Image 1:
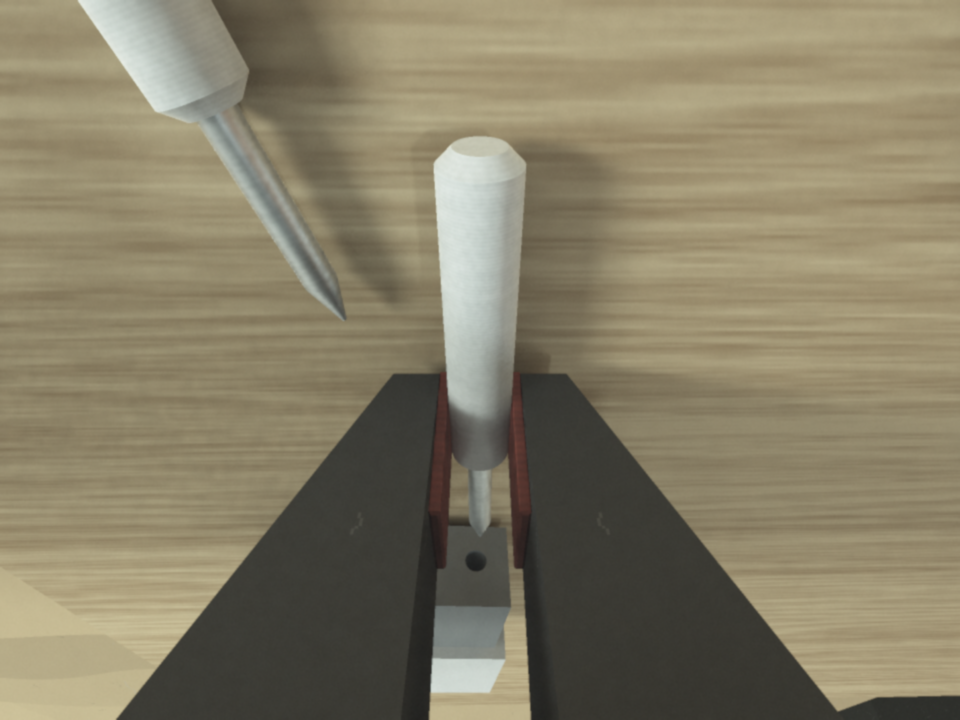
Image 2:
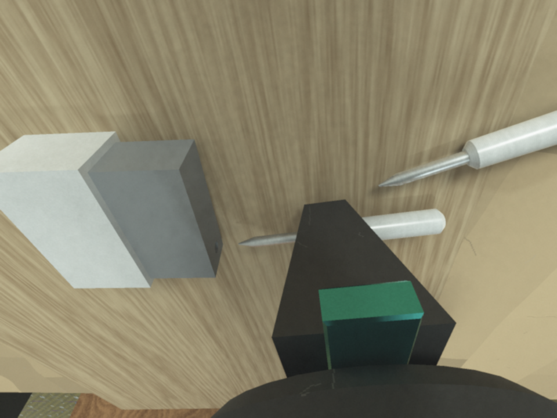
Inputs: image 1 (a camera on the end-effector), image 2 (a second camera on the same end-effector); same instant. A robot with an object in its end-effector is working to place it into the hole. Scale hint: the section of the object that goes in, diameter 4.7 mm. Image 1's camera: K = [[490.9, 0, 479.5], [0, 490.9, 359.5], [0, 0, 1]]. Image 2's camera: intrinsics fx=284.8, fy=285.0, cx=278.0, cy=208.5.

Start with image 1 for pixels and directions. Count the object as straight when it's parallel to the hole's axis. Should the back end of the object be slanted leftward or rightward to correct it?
It should be slanted rightward.

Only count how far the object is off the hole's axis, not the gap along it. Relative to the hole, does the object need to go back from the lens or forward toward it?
Forward toward the lens, 1.6 mm.

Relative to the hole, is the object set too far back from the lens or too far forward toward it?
Too far back from the lens, 1.6 mm.

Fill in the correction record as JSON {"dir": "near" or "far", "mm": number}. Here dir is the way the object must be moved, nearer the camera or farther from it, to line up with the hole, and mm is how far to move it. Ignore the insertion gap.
{"dir": "near", "mm": 1.6}
